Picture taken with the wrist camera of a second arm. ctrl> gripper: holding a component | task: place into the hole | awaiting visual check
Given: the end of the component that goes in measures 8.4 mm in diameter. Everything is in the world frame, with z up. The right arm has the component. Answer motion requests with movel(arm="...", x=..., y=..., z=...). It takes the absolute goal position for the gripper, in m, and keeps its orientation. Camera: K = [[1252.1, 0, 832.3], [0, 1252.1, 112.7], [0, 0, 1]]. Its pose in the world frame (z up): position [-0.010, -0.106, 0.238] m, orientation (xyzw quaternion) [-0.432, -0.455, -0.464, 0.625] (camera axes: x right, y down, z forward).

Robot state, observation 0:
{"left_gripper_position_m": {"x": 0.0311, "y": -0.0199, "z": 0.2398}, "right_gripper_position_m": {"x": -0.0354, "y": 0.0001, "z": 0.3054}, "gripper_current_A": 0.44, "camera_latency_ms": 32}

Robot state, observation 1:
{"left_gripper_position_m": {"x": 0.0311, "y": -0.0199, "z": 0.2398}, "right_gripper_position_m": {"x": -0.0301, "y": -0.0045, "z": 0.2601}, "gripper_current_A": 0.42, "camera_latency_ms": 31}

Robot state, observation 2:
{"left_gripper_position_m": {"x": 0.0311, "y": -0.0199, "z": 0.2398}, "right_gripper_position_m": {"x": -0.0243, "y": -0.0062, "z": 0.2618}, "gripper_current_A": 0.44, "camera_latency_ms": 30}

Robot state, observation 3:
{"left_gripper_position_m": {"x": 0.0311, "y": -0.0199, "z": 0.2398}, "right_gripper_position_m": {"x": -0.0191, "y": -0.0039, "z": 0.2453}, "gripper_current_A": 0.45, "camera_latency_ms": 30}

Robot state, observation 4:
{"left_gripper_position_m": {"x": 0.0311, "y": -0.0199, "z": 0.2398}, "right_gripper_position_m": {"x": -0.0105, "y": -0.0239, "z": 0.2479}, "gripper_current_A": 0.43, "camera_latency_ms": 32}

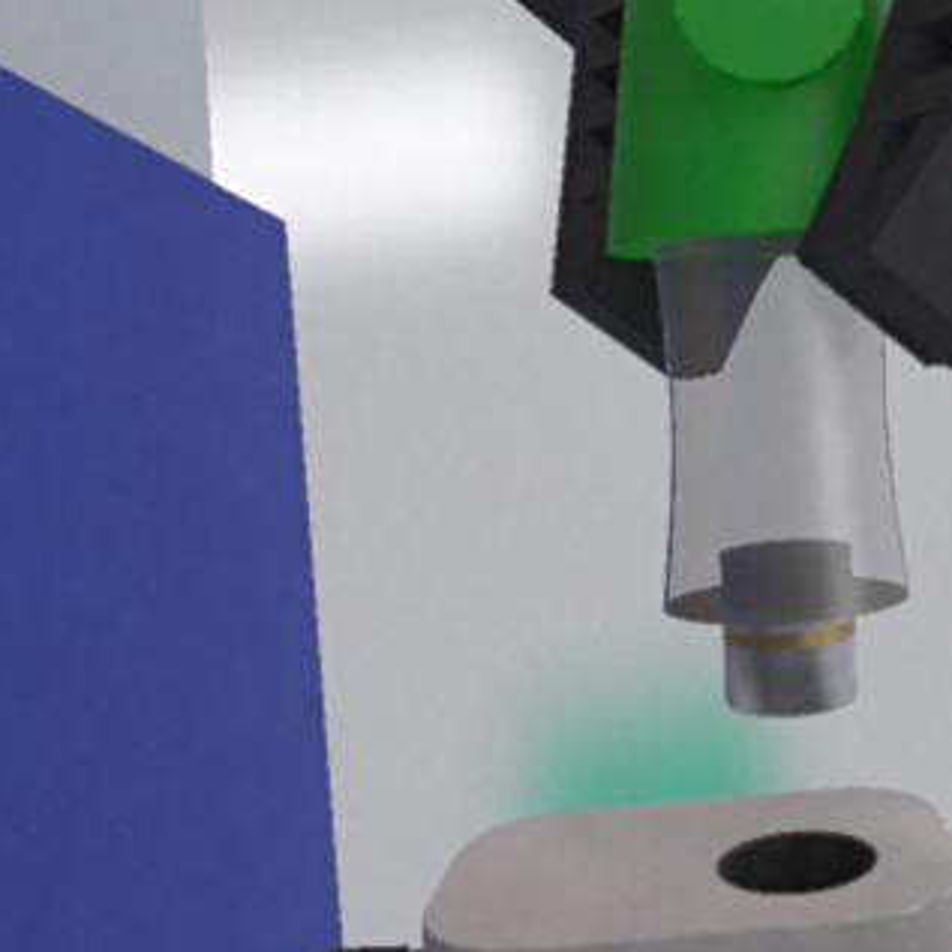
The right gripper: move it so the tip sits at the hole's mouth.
movel(arm="right", x=-0.0014, y=-0.0240, z=0.2468)
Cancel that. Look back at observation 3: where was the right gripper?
{"x": -0.0191, "y": -0.0039, "z": 0.2453}
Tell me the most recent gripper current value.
0.43 A
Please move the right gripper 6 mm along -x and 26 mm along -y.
movel(arm="right", x=-0.0165, y=-0.0499, z=0.2479)
